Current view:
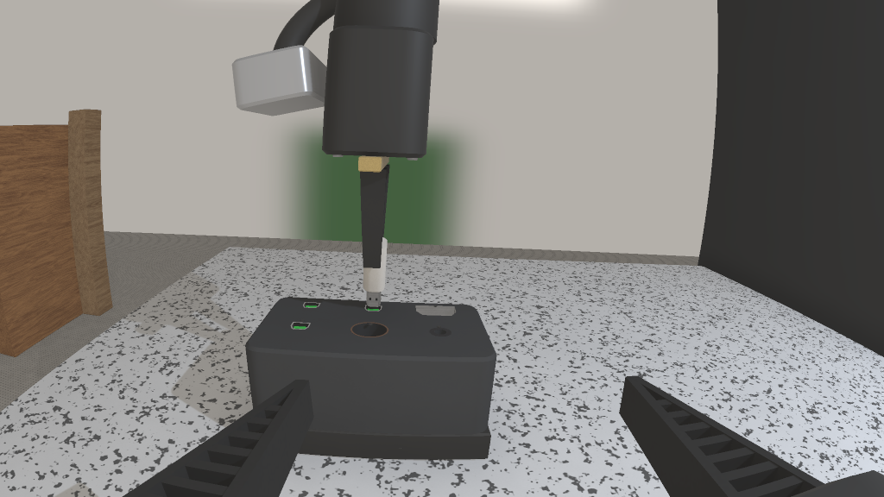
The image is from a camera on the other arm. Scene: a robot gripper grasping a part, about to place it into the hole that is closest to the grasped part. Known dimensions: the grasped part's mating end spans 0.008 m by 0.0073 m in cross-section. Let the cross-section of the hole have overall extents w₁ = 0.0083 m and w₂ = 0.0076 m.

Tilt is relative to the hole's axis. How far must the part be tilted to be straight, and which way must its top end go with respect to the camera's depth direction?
19 degrees, top end away from the camera
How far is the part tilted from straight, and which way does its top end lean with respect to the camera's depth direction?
19 degrees, top end toward the camera
